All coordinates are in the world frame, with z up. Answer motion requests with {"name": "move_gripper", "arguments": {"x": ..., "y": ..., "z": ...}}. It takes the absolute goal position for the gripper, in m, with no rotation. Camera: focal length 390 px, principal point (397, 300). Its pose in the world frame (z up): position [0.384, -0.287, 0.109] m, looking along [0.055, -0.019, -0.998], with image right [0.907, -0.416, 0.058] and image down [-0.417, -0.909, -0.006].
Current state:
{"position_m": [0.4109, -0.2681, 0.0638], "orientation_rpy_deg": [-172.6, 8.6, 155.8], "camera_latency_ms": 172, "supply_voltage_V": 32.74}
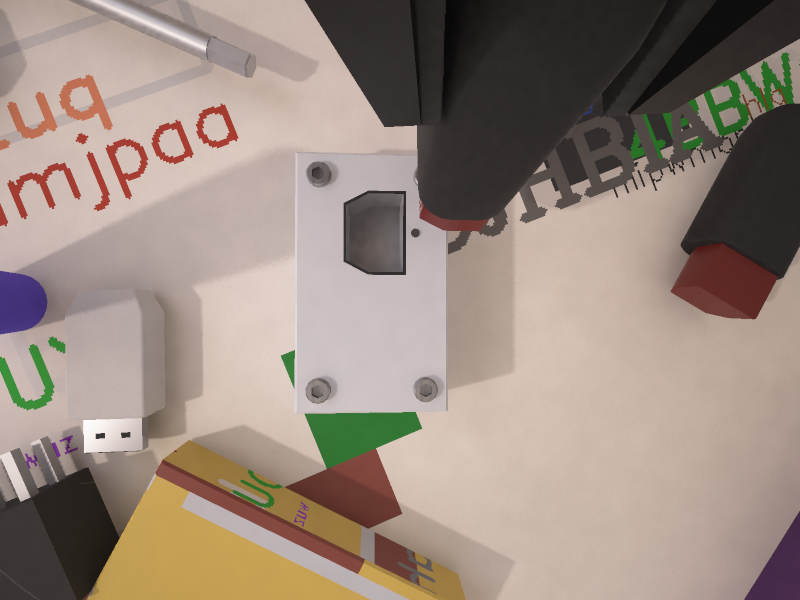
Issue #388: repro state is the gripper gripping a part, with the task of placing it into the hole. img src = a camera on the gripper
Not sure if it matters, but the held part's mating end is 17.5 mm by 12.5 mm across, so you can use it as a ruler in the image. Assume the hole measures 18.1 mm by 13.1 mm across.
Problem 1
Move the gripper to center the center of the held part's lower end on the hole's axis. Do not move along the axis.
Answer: {"name": "move_gripper", "arguments": {"x": 0.3936, "y": -0.2684, "z": 0.0638}}

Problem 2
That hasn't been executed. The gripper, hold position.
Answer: {"name": "move_gripper", "arguments": {"x": 0.4109, "y": -0.2681, "z": 0.0638}}
